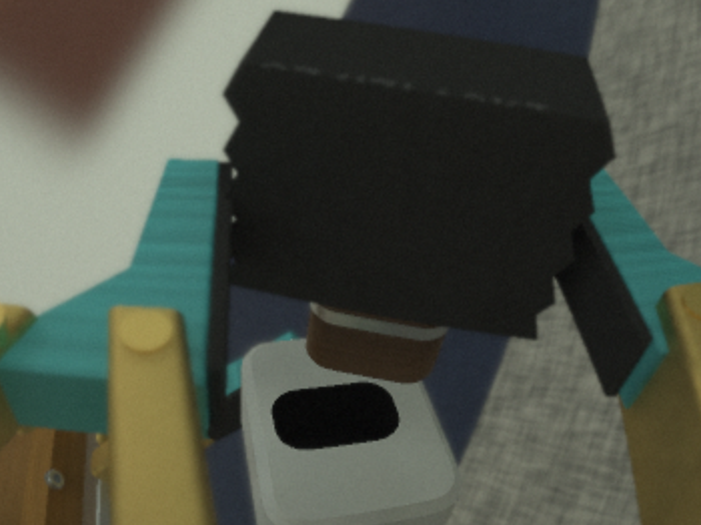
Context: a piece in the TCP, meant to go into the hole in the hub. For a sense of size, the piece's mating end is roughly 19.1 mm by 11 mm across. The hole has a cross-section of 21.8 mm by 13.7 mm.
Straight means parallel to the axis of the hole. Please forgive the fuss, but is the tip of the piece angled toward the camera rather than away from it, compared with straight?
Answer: No

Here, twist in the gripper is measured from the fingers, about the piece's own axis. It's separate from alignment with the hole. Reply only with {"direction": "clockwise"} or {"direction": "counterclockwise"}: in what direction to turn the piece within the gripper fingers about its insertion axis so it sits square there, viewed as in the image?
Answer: {"direction": "counterclockwise"}

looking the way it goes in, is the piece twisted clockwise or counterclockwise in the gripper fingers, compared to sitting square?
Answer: clockwise

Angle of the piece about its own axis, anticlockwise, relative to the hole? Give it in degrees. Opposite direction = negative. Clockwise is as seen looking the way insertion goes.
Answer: -23

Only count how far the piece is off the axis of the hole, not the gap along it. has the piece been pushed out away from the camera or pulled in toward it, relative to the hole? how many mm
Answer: pulled in toward the camera, 4 mm

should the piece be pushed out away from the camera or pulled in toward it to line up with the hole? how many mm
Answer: pushed out away from the camera, 4 mm

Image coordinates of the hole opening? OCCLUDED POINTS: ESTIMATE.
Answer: (335, 414)

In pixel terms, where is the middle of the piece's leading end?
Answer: (371, 349)

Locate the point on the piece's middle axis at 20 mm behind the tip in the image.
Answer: (392, 253)

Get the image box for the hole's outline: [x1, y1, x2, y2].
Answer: [271, 381, 398, 450]

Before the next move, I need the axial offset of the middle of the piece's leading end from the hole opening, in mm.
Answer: 22

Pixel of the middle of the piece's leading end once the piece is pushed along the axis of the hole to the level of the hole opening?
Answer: (354, 434)

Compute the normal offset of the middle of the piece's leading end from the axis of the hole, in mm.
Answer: 5
